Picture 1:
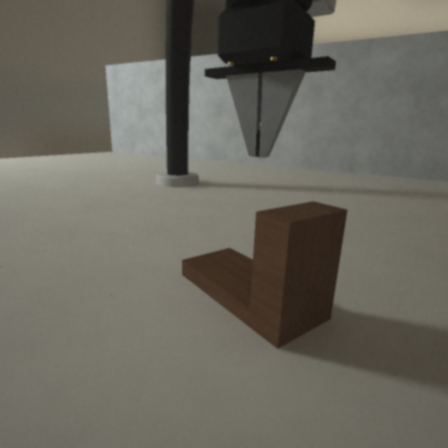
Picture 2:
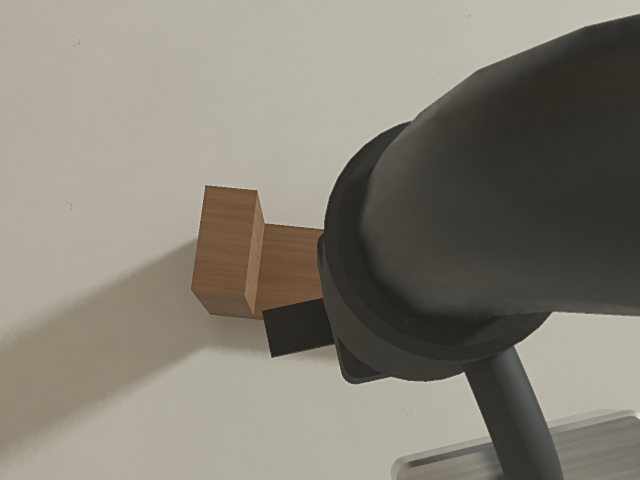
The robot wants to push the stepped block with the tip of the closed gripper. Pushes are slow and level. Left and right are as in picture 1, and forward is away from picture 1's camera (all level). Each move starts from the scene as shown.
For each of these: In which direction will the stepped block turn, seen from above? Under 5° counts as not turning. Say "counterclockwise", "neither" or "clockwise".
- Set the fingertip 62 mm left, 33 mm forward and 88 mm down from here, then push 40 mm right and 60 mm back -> neither
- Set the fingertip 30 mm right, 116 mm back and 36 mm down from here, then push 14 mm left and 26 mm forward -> neither
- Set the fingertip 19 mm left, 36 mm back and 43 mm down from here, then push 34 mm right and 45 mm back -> neither
